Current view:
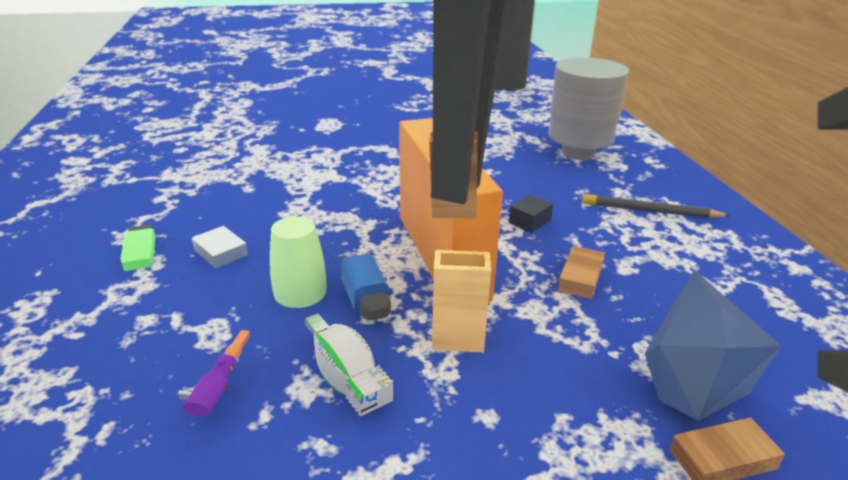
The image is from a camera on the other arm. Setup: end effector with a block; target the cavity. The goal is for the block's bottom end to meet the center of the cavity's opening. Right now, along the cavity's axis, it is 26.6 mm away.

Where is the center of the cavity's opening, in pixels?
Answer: x=462, y=259
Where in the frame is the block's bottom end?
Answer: x=454, y=212
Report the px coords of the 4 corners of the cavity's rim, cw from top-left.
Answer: x=440, y=252, x=484, y=254, x=485, y=266, x=439, y=265
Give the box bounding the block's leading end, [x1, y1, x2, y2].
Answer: [432, 207, 476, 218]
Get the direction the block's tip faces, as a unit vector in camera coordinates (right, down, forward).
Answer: [0.04, 0.80, 0.59]
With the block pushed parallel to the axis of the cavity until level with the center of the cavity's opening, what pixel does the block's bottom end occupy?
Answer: x=452, y=260
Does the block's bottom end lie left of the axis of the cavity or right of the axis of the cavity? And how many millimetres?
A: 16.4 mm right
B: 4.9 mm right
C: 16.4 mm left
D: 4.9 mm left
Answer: D
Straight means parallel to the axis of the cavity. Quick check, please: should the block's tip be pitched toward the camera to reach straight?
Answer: Yes
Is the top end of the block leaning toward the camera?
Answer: Yes
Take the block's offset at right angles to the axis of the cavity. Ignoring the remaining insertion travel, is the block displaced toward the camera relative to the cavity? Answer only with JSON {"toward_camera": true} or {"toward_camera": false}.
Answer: {"toward_camera": true}
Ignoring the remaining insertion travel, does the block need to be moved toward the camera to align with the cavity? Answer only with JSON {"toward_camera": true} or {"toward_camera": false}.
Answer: {"toward_camera": false}
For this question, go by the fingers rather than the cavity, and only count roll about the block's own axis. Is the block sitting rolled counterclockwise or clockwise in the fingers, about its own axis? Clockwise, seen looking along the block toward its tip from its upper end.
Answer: counterclockwise
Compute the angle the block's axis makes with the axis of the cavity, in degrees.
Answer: 6°
